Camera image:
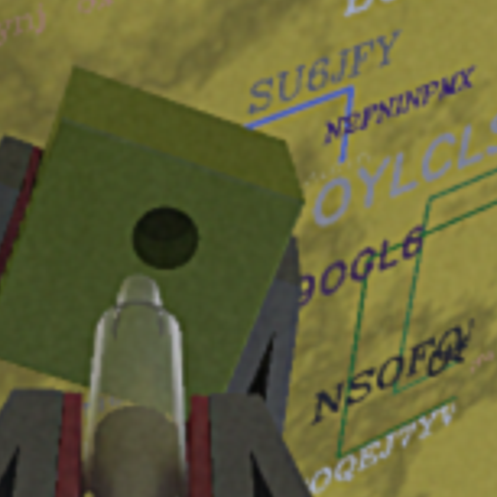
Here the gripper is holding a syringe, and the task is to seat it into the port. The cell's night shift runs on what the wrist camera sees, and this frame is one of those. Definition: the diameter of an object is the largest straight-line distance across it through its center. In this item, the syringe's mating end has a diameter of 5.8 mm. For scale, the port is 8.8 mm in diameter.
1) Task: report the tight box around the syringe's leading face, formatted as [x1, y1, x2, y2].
[119, 274, 158, 310]
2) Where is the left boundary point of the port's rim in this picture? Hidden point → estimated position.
(131, 238)
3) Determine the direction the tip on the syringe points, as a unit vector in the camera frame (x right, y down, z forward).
[0.00, -0.30, 0.95]
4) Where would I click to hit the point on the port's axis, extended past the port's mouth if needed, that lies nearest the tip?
(166, 282)
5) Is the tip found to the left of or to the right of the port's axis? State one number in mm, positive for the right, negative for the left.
-3.3
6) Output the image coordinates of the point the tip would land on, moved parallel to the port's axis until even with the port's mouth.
(140, 248)
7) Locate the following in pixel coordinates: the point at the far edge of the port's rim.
(165, 270)
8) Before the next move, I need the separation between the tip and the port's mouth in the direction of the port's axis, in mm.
15.1
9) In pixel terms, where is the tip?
(139, 292)
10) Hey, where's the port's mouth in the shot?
(165, 238)
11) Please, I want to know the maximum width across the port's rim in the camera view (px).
68
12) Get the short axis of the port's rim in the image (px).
63
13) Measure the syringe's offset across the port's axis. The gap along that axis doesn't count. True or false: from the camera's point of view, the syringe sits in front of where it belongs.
False
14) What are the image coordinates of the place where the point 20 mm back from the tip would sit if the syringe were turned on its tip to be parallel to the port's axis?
(137, 363)
